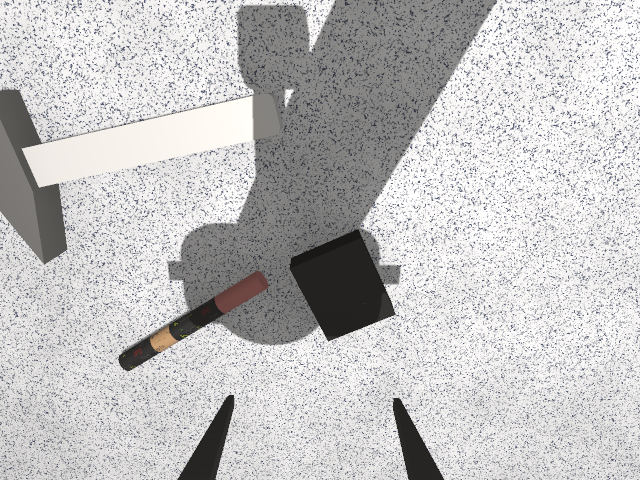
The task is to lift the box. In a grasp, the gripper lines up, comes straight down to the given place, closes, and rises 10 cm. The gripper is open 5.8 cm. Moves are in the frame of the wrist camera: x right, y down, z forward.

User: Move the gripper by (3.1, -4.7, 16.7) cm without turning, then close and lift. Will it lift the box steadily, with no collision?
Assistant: No
